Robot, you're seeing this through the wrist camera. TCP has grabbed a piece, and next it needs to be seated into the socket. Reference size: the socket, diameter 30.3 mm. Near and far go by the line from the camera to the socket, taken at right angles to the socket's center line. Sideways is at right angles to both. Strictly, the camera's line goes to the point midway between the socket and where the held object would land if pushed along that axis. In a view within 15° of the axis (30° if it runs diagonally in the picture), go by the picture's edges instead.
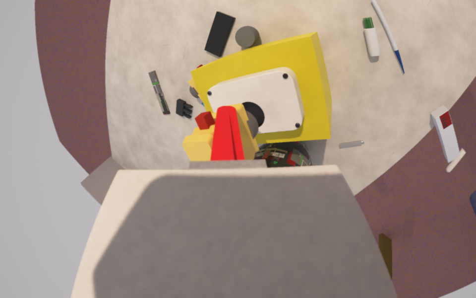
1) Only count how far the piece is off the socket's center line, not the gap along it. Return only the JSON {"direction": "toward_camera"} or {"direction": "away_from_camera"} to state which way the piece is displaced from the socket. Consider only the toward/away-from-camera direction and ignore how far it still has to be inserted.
{"direction": "toward_camera"}
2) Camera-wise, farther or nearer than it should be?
Nearer
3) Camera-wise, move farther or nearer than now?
Farther
